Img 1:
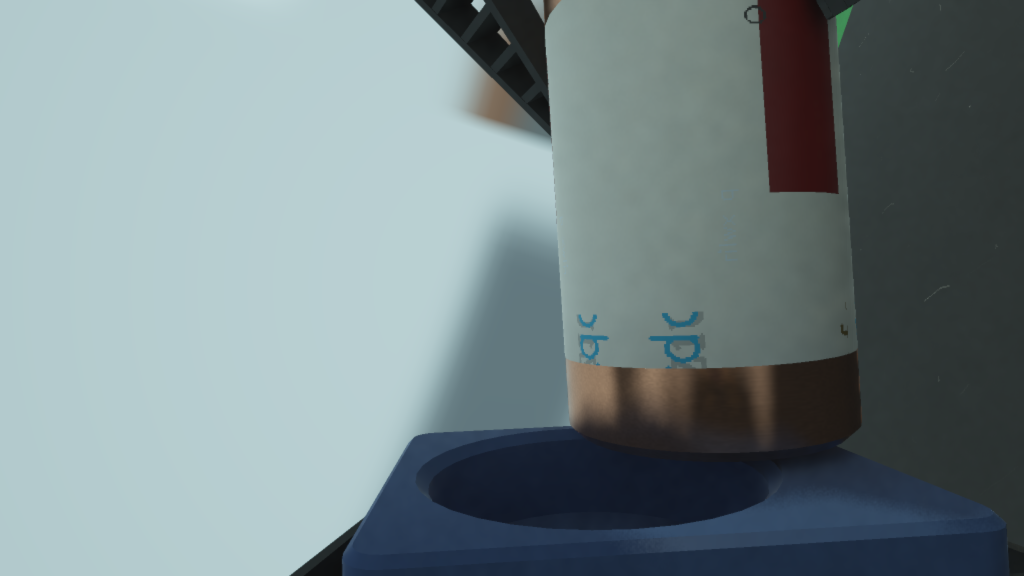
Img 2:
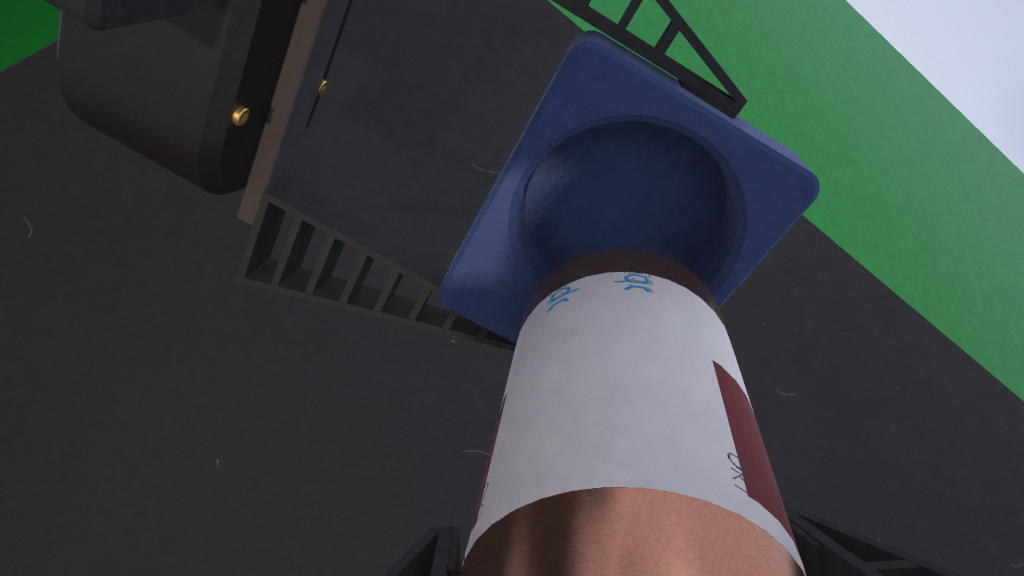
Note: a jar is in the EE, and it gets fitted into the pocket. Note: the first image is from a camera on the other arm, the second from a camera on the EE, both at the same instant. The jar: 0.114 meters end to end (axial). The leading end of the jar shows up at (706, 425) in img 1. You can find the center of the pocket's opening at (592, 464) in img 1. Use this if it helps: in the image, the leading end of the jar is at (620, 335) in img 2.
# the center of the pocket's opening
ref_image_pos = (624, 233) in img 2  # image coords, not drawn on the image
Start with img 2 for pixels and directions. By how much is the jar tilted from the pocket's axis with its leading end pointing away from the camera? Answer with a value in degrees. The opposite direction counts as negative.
+2

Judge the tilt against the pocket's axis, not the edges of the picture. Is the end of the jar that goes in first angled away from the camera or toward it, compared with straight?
away

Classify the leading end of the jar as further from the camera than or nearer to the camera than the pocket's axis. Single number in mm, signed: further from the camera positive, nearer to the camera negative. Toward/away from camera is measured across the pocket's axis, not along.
+29.9

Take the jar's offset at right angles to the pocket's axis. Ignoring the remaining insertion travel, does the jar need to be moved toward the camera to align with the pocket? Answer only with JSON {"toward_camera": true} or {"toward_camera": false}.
{"toward_camera": true}

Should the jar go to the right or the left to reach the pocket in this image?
The right

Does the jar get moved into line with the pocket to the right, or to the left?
right
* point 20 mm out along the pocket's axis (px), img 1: (587, 348)
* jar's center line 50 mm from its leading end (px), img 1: (690, 176)
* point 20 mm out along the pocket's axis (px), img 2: (626, 270)
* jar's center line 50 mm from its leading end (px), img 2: (624, 467)
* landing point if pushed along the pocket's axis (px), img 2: (619, 330)
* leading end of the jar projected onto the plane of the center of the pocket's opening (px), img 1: (706, 437)

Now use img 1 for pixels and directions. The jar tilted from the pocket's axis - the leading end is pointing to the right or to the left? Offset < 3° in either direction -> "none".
none
